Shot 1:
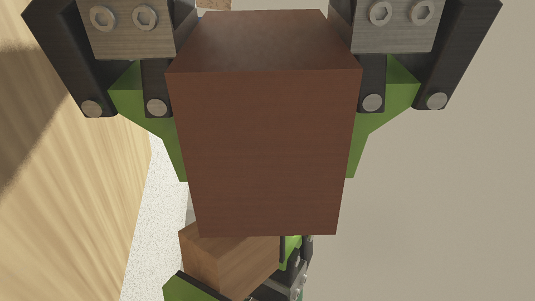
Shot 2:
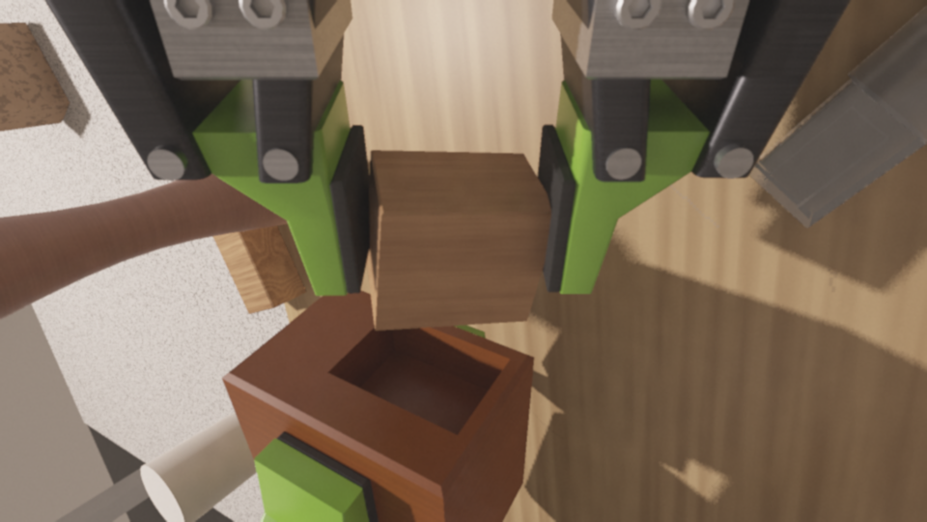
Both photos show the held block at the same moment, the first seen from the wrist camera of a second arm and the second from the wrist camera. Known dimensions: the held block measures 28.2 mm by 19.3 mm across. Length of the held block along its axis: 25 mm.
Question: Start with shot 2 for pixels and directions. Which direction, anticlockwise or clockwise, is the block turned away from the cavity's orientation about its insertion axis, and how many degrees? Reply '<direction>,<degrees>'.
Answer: anticlockwise,42
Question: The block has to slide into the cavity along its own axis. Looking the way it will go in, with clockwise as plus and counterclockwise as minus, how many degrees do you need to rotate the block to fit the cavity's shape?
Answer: +42°
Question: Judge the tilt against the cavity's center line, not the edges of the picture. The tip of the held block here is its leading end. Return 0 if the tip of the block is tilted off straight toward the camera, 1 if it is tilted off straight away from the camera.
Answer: 1
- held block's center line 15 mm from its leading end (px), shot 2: (453, 228)
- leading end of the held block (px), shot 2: (443, 290)
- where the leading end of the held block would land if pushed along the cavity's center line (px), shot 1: (227, 193)
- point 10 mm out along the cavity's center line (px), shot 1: (257, 213)
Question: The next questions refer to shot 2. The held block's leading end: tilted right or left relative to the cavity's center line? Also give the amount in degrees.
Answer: 8° left
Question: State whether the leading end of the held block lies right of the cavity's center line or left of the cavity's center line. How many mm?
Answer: 5.6 mm right
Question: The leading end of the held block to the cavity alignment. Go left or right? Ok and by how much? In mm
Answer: 5.6 mm left
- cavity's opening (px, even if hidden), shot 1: (256, 191)
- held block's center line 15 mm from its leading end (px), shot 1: (232, 256)
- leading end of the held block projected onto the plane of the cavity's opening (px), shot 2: (445, 339)
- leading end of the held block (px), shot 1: (230, 222)
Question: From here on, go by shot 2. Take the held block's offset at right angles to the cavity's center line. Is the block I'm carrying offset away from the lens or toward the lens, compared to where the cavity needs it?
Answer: It's offset away from the lens.
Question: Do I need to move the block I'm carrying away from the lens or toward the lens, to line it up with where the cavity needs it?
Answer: I need to move it toward the lens.
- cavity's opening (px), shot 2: (419, 365)
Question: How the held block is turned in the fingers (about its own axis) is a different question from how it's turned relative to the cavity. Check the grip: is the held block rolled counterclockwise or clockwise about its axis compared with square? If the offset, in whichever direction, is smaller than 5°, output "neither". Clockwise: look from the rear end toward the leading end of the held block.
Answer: counterclockwise
